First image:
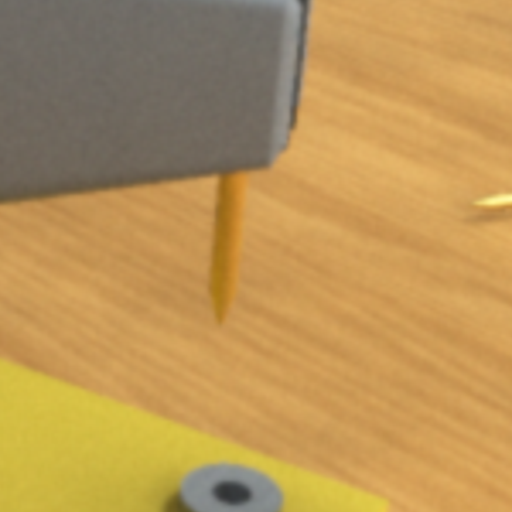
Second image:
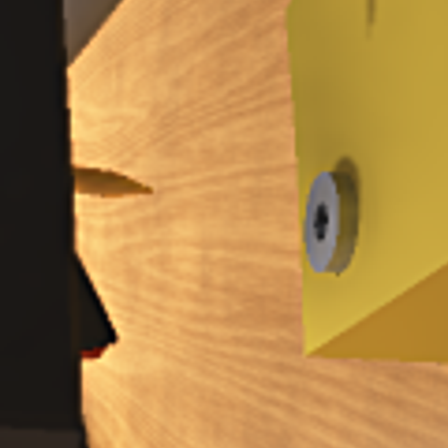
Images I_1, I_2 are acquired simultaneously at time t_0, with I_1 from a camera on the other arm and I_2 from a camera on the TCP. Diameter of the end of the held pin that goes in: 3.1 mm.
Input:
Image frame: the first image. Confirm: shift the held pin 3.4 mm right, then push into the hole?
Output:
Not yet. Swing the held pin's back end 6° farther from the camera, pivoting on its leading end. Then make that move, and push it straight in.
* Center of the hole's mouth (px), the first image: (231, 492)
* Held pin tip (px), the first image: (219, 325)
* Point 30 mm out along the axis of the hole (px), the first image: (258, 257)
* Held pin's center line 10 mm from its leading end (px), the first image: (226, 247)
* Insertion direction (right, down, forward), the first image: [-0.07, 0.93, 0.37]
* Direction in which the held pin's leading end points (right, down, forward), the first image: [-0.05, 0.88, 0.46]
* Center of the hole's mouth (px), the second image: (321, 221)
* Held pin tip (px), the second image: (153, 191)
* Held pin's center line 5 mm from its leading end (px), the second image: (109, 184)
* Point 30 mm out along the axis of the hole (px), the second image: (71, 204)
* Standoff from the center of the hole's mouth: 21.2 mm
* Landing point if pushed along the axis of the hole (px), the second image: (329, 204)
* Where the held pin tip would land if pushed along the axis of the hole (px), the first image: (202, 487)

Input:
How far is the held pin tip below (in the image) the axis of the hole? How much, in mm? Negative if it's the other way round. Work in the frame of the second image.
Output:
-2.1

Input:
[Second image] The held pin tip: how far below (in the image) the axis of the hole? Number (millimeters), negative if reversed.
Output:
-2.1
